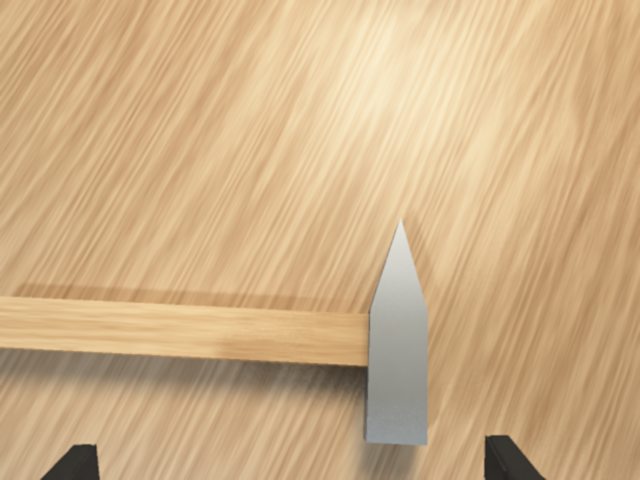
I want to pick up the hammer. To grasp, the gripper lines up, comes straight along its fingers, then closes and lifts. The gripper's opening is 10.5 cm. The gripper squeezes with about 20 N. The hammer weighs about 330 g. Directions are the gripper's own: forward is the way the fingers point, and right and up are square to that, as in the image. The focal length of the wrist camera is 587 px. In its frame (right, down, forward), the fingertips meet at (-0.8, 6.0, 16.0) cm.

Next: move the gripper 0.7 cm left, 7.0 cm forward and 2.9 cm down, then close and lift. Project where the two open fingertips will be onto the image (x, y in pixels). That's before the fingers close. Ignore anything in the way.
(154, 434) and (417, 428)

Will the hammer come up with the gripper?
No.

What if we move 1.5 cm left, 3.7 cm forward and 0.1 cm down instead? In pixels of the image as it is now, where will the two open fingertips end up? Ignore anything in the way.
(95, 408) and (409, 401)

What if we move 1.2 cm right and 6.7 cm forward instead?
(194, 367) and (467, 360)
